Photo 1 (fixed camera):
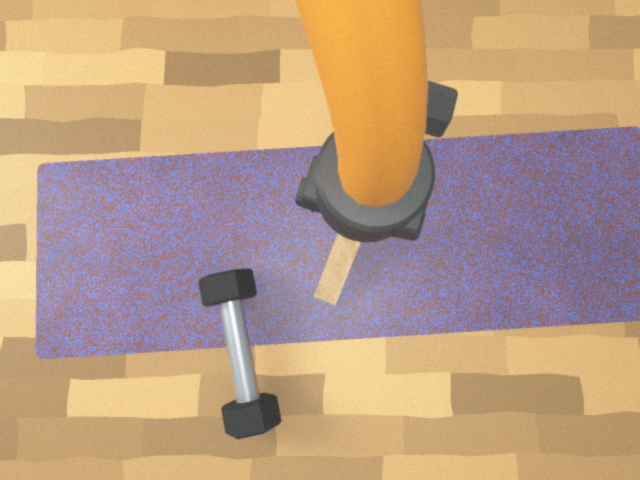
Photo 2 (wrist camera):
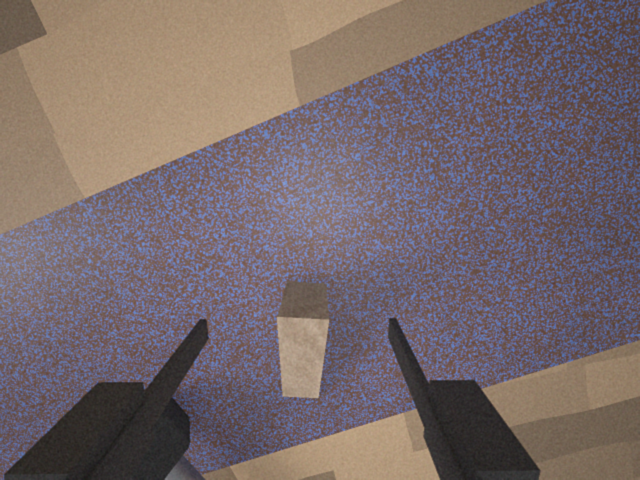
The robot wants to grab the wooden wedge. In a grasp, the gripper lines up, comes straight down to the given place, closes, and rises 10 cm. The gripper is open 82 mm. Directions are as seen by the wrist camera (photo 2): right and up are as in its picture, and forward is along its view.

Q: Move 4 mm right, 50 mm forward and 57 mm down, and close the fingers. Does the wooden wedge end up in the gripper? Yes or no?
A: No
